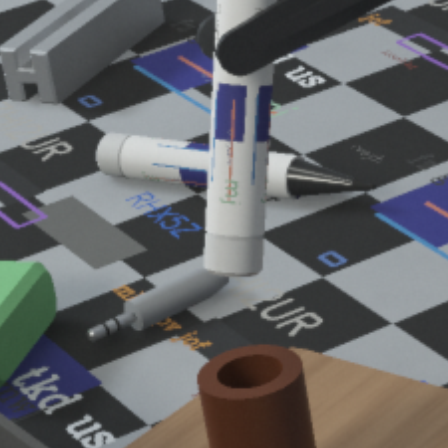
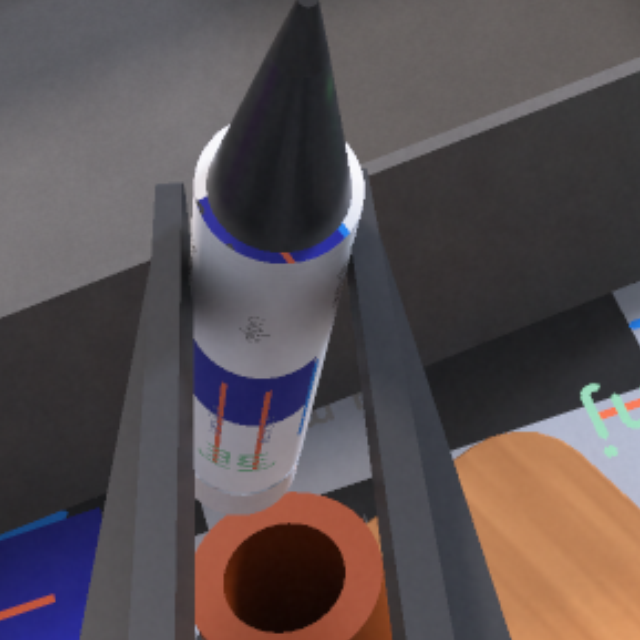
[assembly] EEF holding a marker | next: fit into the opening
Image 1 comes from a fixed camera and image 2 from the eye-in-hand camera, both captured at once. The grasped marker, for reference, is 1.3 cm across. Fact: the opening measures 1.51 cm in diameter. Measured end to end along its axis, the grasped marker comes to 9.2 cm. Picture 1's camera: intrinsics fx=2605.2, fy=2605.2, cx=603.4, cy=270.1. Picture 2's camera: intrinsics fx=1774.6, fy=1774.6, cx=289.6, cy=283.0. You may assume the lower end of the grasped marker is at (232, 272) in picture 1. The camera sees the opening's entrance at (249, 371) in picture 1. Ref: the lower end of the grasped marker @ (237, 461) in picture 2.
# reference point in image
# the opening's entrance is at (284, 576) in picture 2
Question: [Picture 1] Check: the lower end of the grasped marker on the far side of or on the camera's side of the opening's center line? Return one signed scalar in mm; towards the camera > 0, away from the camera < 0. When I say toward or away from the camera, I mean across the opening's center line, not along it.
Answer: 0.5
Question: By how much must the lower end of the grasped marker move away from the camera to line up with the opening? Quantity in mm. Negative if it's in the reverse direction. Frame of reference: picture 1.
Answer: 0.5
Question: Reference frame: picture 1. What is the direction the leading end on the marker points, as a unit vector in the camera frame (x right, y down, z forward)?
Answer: [-0.08, 0.98, 0.17]
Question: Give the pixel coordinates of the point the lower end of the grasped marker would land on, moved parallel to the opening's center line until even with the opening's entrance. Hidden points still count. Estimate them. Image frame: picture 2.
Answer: (279, 577)
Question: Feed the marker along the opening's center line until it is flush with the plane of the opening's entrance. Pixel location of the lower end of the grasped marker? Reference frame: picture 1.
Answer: (250, 372)
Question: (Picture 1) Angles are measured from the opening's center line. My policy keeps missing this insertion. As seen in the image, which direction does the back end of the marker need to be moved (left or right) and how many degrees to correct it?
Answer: Left, 12.6 degrees
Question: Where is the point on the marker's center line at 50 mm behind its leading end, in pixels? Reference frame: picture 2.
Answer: (266, 274)
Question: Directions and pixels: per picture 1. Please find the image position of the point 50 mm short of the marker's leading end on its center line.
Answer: (244, 47)
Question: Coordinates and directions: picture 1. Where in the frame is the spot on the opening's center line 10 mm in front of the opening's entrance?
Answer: (243, 333)
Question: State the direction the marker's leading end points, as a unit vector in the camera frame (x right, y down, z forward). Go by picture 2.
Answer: [-0.07, 0.41, 0.91]
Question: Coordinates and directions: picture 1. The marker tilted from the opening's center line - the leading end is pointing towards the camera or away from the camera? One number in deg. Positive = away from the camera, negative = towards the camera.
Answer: -16.8
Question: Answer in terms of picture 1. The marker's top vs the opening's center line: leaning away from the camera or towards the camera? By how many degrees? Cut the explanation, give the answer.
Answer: Away, 16.8°
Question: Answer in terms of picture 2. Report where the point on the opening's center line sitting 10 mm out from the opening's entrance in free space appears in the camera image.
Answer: (268, 534)
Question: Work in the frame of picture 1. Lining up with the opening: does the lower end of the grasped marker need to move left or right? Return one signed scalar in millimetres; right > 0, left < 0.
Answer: -0.1
